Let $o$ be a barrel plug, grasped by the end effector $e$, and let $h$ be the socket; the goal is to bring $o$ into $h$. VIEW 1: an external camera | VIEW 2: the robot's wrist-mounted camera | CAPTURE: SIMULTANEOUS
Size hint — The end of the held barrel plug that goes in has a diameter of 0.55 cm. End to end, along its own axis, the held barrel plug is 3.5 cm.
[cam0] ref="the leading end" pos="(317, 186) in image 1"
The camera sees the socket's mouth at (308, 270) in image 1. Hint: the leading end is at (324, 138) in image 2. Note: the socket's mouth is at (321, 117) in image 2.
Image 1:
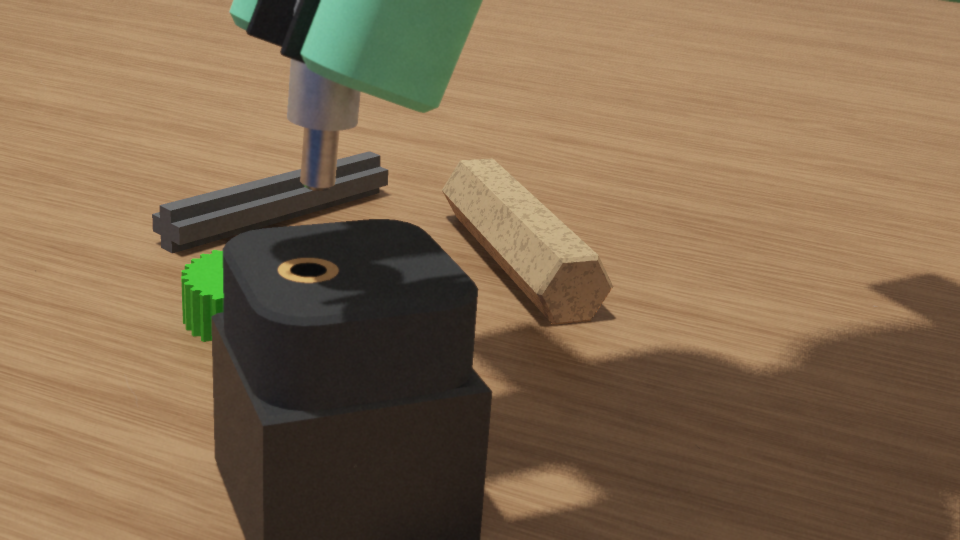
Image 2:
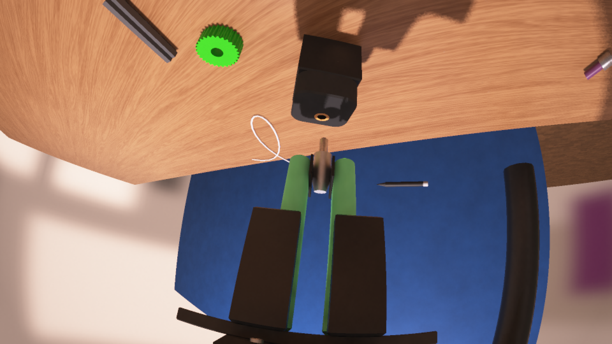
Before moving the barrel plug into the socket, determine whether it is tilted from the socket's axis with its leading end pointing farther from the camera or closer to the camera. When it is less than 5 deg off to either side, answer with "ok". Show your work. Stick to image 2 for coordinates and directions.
If it were straight, the barrel plug would be seen about 65° from end-on
It's seen about 62° from end-on
Its rear end leans 65 - 62 = 3° closer to the camera, so its leading end points farther from the camera
=> ok
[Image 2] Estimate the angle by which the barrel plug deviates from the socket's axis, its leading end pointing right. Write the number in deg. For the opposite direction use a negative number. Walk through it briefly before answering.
Leading end at (324, 138)
30 mm back along its center line: (320, 184)
If it were straight, that would be at (319, 185)
The difference has a component of 1.1 px right
At about 1.7 px/mm, that's 1.1 / 1.7 = 0.6 mm
Its rear end leans asin(0.6 / 30) = 1° that way, so its leading end points left
=> -1
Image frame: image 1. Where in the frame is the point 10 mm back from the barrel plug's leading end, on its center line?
(321, 126)
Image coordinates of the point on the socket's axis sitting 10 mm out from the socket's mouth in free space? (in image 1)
(309, 213)
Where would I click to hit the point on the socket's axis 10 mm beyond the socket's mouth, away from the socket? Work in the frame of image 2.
(320, 130)
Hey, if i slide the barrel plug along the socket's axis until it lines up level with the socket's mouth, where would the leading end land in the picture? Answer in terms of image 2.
(326, 117)
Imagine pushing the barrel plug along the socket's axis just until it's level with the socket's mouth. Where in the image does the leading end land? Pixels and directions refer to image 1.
(315, 276)
